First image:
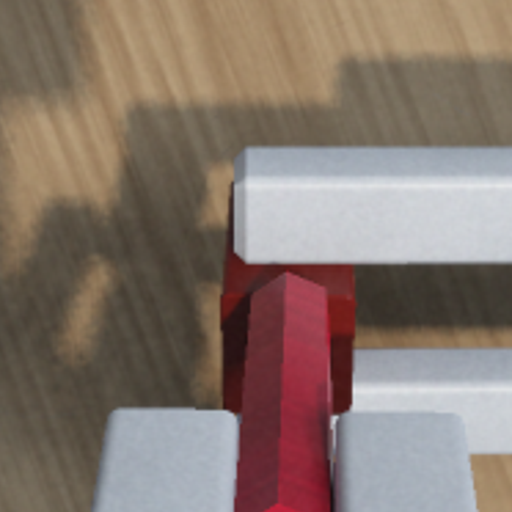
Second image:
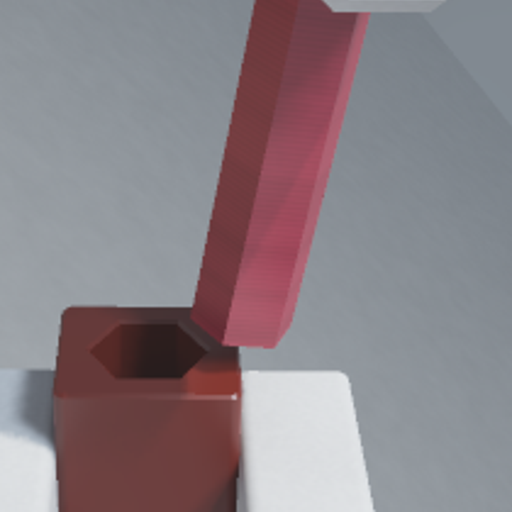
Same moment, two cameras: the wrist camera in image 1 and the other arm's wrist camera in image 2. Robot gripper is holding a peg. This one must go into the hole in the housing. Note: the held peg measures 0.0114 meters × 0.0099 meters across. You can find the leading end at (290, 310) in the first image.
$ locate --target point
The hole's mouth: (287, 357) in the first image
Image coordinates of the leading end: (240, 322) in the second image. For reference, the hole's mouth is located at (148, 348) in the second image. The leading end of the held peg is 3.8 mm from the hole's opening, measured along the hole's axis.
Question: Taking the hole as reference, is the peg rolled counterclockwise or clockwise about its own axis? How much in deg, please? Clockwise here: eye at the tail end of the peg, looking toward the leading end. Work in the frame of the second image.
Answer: counterclockwise, 6.6 degrees

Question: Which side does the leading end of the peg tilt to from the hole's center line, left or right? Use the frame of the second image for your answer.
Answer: left

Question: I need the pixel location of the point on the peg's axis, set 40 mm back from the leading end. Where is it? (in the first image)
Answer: (286, 458)

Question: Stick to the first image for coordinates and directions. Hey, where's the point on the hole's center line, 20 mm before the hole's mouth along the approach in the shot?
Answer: (286, 445)

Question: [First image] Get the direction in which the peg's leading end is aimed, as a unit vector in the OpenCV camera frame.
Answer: [-0.01, -0.46, 0.89]

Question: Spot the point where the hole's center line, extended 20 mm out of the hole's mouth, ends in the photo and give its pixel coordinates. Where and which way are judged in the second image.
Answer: (149, 186)

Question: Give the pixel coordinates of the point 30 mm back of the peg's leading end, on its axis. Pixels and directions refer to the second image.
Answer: (300, 63)

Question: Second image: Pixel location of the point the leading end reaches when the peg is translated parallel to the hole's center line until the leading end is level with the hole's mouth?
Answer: (239, 350)

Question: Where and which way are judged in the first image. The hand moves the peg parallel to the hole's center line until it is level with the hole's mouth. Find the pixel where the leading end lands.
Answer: (290, 295)
